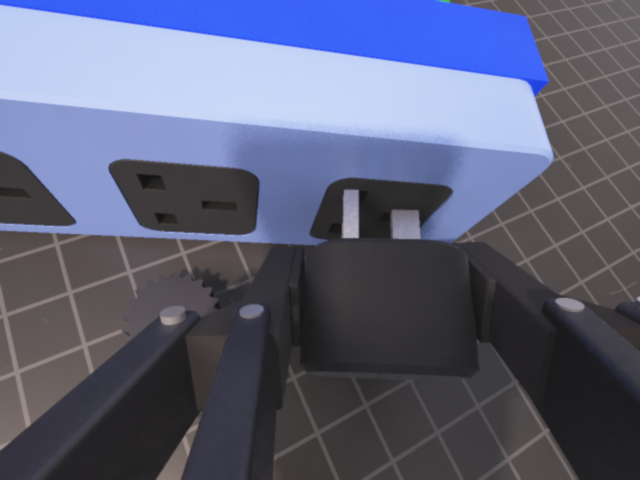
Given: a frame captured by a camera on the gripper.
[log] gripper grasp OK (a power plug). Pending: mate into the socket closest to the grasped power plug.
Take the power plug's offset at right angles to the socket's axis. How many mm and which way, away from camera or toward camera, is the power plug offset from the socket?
5.6 mm toward the camera.

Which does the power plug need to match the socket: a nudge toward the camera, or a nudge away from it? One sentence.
It needs a nudge away from the camera.

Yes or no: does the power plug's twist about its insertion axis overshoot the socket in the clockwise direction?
No

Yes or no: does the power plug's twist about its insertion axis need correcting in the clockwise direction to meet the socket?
Yes

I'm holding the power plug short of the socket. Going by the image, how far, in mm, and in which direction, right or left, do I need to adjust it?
2.0 mm, left

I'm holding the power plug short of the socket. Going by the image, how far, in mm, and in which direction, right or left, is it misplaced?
2.0 mm, right

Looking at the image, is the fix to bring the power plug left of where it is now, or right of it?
The fix is to bring it left.

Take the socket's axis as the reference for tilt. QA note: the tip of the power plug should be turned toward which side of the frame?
Left

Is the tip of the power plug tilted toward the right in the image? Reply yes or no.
yes
